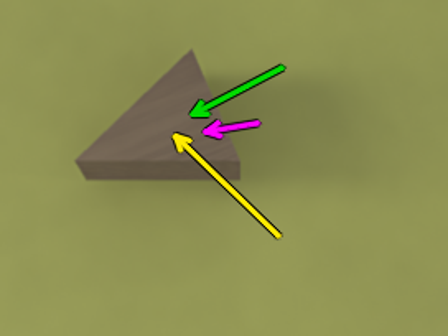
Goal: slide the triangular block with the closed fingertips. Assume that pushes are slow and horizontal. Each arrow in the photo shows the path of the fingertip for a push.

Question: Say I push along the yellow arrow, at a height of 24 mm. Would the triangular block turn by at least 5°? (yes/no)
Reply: yes
